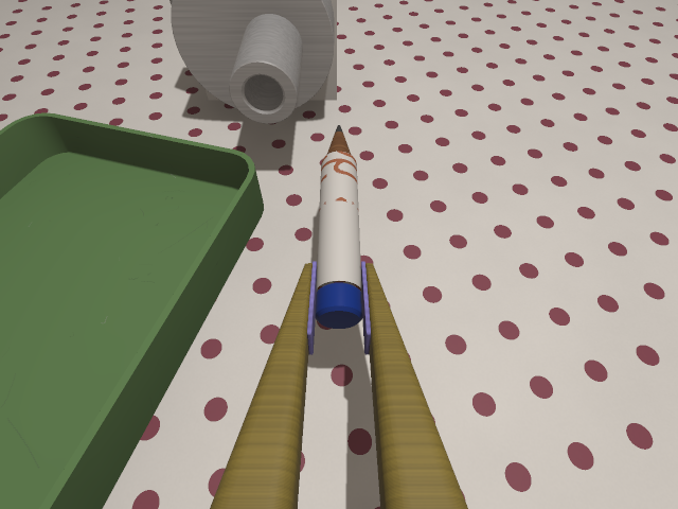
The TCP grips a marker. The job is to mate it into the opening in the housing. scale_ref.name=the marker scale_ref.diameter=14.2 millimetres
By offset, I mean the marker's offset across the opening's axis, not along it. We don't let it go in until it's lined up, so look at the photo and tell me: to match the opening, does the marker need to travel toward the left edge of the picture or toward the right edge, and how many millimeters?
Toward the left edge, 33 mm

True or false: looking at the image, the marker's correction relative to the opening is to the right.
False

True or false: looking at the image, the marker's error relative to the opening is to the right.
True

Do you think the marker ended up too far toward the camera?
No
